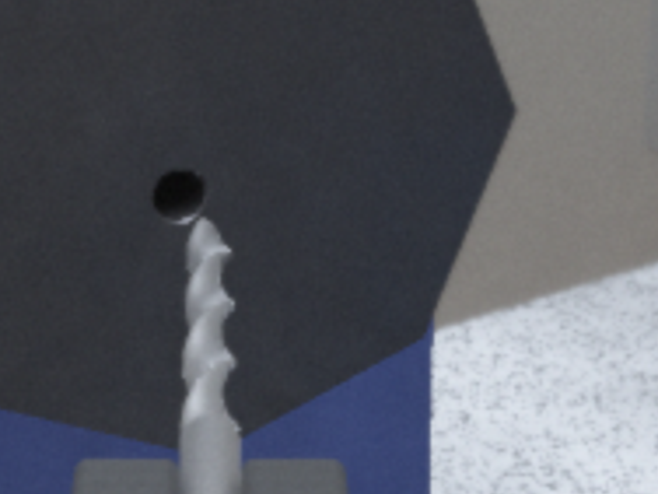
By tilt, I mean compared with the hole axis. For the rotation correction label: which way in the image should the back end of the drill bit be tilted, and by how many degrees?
Right, 17°
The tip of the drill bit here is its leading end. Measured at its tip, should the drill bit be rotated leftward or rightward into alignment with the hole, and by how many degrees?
Leftward, 17°
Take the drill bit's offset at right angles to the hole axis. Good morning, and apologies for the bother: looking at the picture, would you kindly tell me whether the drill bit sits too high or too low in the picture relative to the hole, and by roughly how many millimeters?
Too low, by 1 mm
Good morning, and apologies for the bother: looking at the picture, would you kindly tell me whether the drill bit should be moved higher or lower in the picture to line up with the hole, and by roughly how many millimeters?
Higher, by 1 mm
